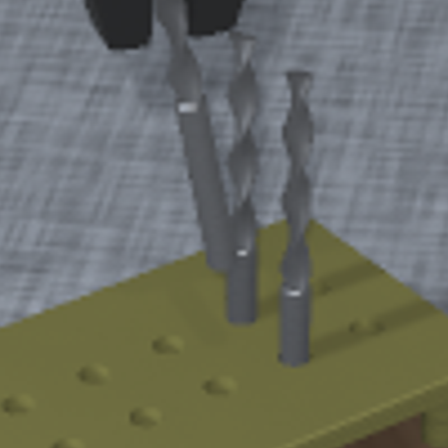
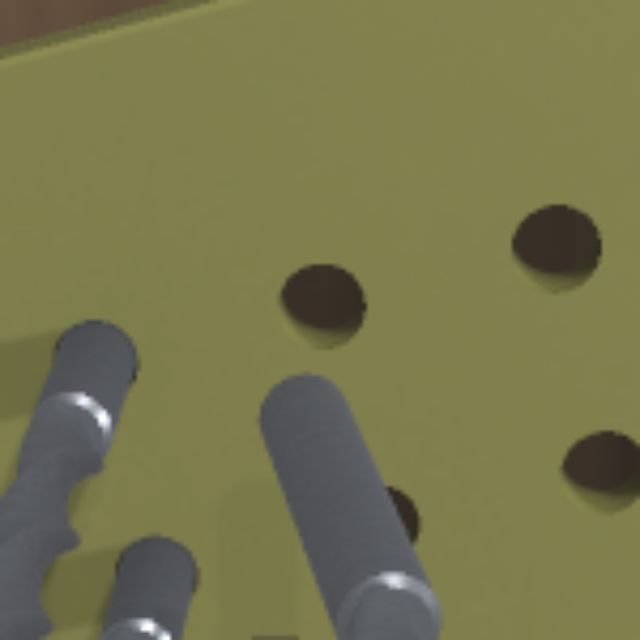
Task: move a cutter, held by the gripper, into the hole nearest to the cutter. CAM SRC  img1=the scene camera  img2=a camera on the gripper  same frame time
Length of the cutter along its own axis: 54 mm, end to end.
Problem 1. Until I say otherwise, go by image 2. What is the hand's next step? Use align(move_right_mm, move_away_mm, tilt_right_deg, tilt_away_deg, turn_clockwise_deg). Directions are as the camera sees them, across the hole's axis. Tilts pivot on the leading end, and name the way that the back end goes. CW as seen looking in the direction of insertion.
align(0.1, 0.8, -10, 2, 0)
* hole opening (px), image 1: (221, 386)
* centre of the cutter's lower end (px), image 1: (223, 264)
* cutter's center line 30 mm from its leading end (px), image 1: (181, 58)
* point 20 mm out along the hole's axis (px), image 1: (221, 251)
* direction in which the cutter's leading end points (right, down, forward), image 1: [0.19, 0.77, 0.61]
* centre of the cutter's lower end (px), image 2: (302, 415)
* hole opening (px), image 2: (321, 306)
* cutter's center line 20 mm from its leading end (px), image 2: (372, 583)
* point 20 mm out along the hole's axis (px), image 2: (301, 444)
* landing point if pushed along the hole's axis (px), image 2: (322, 289)
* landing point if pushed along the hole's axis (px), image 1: (223, 390)
